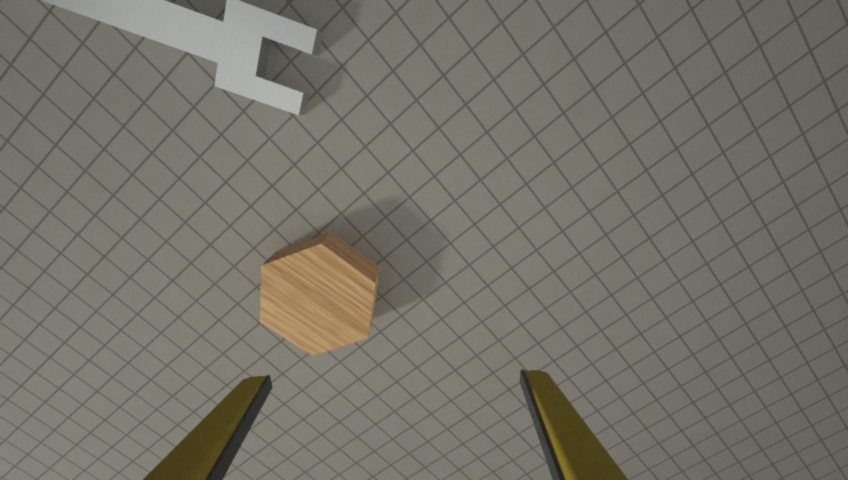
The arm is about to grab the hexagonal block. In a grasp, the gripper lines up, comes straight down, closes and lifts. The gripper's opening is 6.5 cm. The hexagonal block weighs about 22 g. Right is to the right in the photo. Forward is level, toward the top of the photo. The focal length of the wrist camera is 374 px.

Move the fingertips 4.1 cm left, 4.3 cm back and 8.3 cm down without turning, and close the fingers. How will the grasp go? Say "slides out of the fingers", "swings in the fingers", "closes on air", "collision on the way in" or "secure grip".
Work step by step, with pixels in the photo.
Open fingertips: [267, 336] and [393, 333]
Their height above the table: 0.4 cm
Way in: clear.
The fingers overlap it by 1.2 cm from their tips.
They meet a corner or a slope.
That's too steep for friction to hold.
Answer: slides out of the fingers

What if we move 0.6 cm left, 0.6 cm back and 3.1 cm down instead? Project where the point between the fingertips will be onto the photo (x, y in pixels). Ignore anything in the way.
[385, 329]

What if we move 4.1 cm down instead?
[403, 301]

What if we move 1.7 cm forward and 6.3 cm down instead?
[406, 238]

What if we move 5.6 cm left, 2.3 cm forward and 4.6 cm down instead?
[247, 236]

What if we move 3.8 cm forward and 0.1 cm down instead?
[391, 240]

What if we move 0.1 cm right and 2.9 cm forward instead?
[395, 277]

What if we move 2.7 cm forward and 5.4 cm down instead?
[404, 220]

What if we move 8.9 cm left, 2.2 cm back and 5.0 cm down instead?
[188, 338]
